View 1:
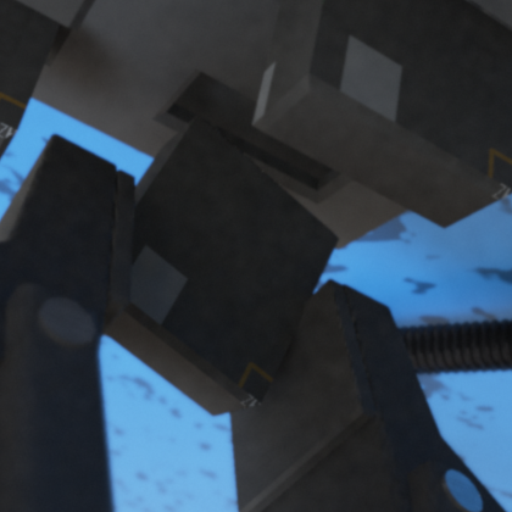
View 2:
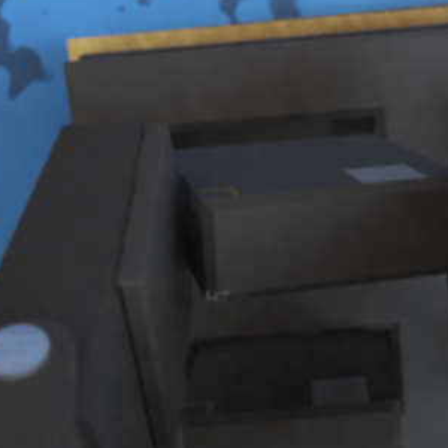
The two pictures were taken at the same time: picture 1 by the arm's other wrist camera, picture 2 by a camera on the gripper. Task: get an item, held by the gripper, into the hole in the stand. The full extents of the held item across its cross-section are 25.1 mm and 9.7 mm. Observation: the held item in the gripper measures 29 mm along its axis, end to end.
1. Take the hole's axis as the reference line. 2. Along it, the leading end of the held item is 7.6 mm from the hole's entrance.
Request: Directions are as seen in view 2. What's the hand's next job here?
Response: Swing the item's back end 15° left, pivoting on its leading end. Roll it 3° counterclockwise, as seen from its back end. Then slide it straight in.
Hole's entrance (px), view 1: (262, 142)
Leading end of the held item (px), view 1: (252, 187)
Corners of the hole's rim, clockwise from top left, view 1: (199, 78), (361, 166), (316, 197), (163, 118)
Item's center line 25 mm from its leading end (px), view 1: (170, 329)
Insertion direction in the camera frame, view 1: [0.22, -0.86, 0.45]
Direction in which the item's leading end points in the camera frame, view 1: [0.44, -0.74, 0.51]
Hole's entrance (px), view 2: (274, 167)
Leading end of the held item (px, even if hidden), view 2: (271, 180)
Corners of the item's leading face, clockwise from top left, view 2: (172, 156), (363, 140), (365, 203), (176, 222)
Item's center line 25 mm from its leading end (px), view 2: (329, 229)
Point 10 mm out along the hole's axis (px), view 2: (272, 185)
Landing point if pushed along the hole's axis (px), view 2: (274, 167)
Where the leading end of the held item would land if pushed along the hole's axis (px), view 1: (262, 143)

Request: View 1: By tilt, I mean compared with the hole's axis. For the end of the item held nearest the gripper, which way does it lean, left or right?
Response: left

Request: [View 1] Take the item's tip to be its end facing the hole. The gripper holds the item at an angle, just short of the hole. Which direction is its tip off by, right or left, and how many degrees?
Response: Right, 14 degrees
